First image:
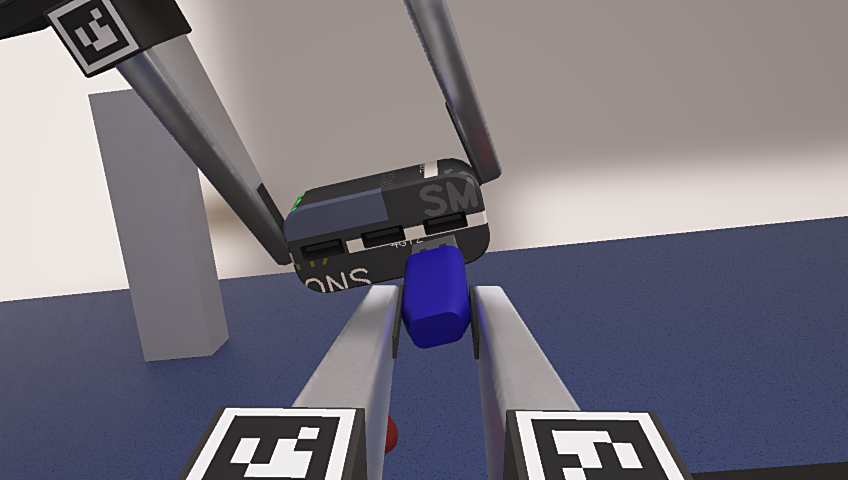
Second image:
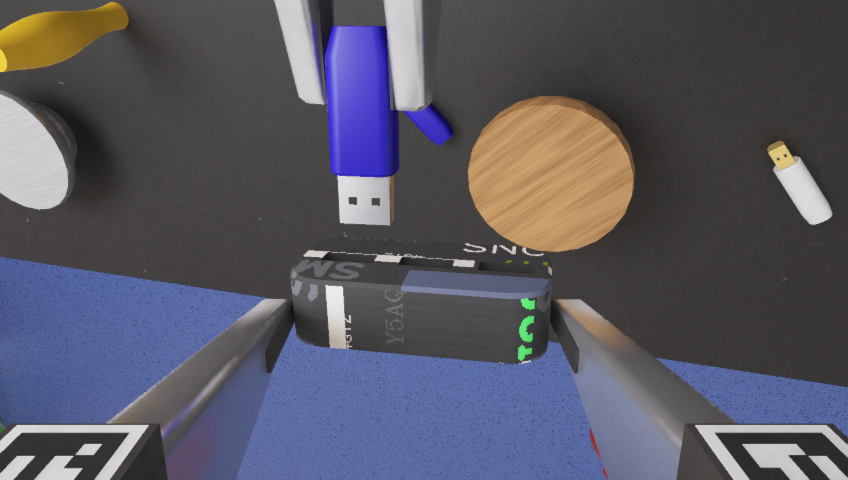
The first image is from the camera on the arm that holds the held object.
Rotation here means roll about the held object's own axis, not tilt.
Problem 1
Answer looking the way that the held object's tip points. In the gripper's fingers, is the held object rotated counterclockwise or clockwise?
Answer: Counterclockwise
